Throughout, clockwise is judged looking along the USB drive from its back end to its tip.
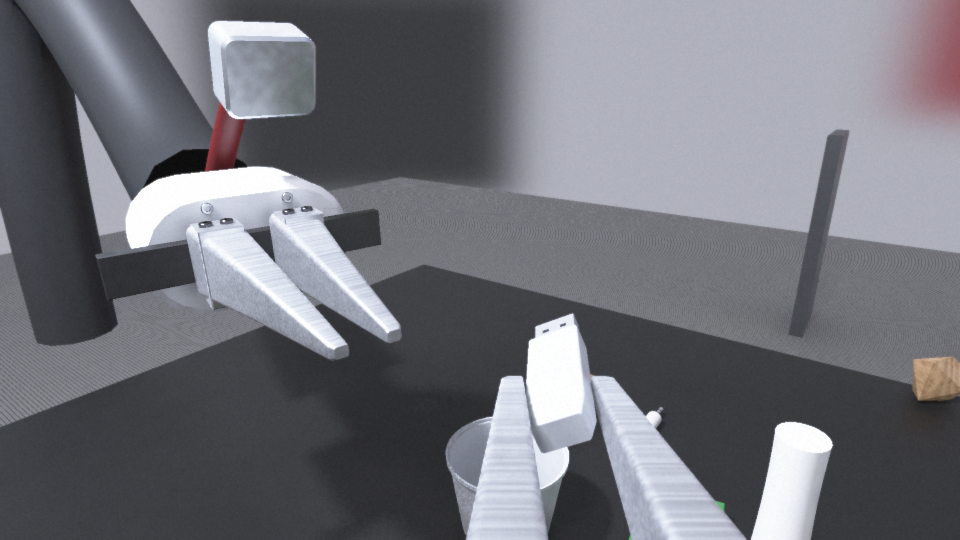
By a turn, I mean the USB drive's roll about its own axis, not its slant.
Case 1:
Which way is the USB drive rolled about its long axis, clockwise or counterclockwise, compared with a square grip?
counterclockwise
